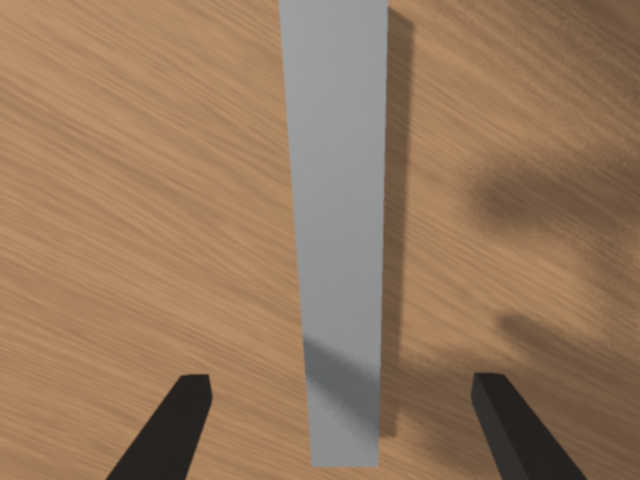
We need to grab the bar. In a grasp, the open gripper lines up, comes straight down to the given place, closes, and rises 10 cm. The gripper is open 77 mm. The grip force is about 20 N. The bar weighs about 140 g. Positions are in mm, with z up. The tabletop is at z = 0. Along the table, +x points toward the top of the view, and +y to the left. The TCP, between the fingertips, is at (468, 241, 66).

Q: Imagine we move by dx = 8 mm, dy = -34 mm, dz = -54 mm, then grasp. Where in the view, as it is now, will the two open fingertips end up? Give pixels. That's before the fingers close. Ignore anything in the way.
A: (327, 276) and (518, 273)

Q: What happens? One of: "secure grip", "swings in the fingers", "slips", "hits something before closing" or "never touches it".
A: hits something before closing
